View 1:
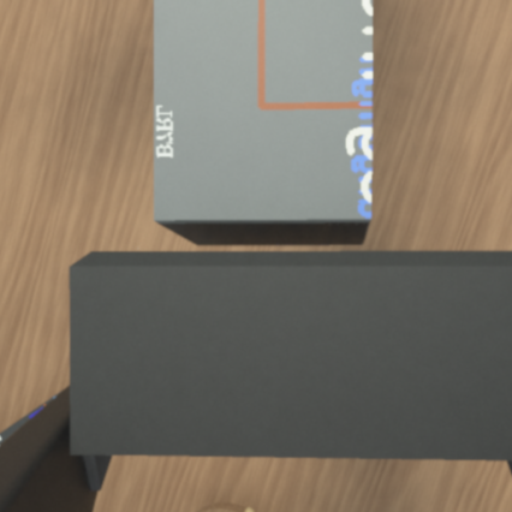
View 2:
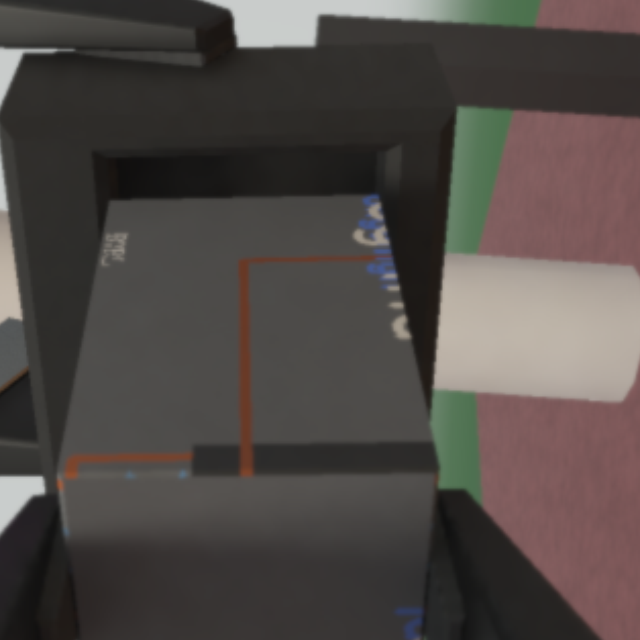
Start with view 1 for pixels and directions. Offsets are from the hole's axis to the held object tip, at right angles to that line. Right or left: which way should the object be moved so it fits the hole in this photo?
left

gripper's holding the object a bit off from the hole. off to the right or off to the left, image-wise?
to the right
